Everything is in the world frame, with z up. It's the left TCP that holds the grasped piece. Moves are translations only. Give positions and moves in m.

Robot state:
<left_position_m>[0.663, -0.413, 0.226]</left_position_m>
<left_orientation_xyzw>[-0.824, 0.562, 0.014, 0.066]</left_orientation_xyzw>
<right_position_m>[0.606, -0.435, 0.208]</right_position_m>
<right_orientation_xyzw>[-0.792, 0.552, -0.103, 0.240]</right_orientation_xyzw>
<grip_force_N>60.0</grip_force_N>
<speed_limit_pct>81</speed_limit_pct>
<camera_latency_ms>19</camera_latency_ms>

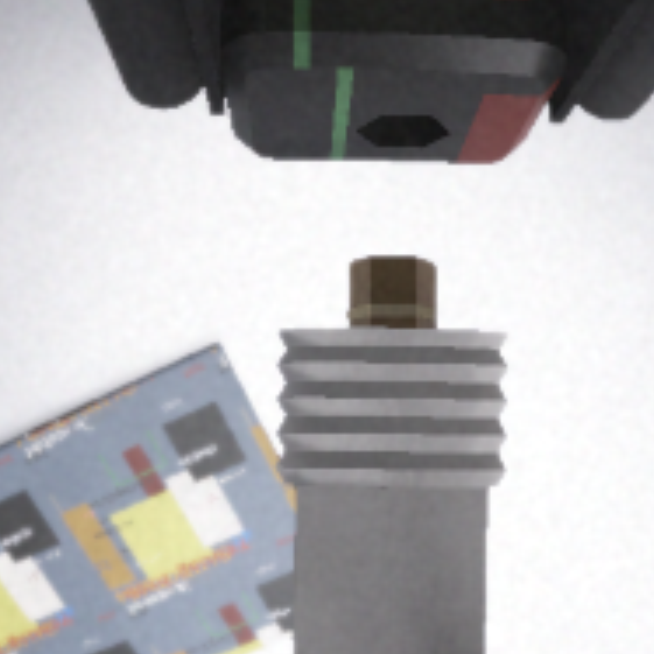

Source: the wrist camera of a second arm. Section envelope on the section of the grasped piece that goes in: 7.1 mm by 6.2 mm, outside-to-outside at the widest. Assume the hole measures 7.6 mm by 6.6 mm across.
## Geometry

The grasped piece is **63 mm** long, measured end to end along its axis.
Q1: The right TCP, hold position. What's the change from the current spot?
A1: [0.000, 0.000, 0.000]
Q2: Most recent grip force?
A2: 60.0 N
